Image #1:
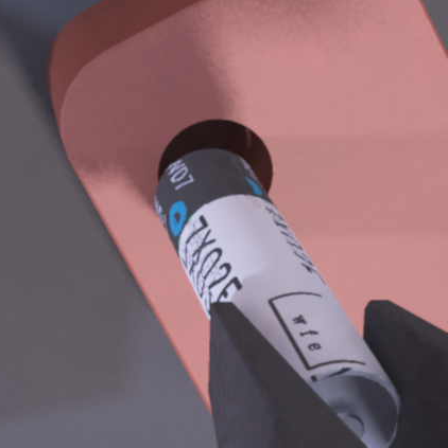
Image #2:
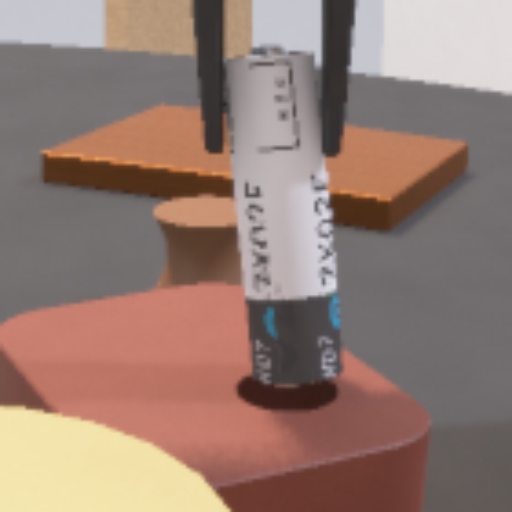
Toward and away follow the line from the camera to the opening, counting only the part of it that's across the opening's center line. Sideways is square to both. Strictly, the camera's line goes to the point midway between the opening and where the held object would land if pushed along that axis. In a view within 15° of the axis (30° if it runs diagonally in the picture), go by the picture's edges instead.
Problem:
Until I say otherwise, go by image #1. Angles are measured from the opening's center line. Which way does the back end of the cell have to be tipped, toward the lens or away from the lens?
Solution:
Toward the lens
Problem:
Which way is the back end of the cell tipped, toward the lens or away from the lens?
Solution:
Away from the lens
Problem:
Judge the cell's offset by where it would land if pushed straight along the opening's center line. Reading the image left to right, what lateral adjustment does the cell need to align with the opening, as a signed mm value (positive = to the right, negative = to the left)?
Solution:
+2.6 mm
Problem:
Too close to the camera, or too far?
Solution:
Too far.
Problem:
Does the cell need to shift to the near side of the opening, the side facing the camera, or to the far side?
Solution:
near
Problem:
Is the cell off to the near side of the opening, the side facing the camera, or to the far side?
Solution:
far
